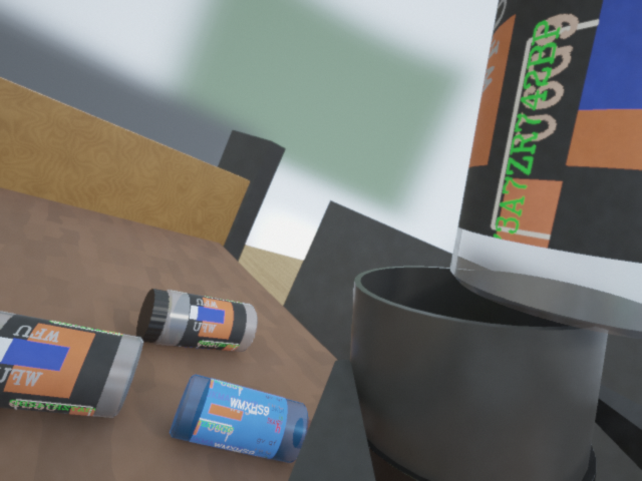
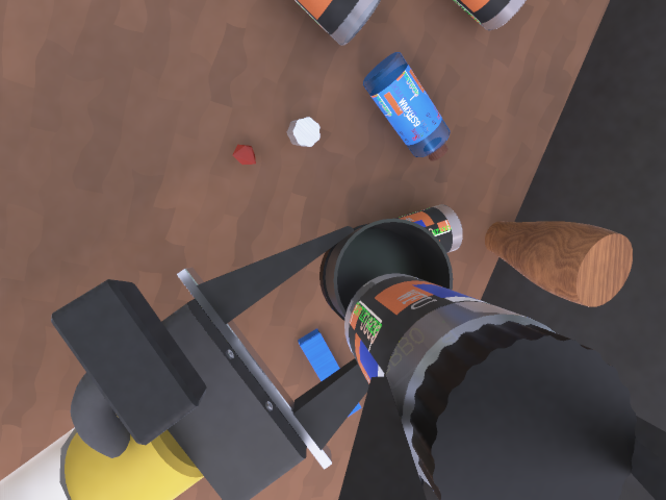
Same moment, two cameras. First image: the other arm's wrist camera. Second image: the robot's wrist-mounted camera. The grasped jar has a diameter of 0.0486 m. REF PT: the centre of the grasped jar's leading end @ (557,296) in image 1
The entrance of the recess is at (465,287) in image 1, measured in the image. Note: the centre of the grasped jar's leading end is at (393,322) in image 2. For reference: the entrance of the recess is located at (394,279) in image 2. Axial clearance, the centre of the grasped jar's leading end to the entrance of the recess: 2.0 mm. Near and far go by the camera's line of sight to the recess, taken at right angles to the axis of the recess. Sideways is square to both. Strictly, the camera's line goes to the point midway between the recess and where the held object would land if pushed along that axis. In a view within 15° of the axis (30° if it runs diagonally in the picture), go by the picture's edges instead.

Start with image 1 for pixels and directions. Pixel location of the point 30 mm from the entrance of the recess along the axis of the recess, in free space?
(476,176)

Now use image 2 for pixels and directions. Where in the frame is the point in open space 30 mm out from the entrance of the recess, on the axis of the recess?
(417,283)

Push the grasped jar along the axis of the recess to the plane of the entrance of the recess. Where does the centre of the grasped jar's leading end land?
(392,322)

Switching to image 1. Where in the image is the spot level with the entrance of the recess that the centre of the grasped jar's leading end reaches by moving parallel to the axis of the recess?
(556,304)

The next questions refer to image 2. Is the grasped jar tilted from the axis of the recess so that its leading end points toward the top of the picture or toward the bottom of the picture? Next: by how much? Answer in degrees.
up, 5°
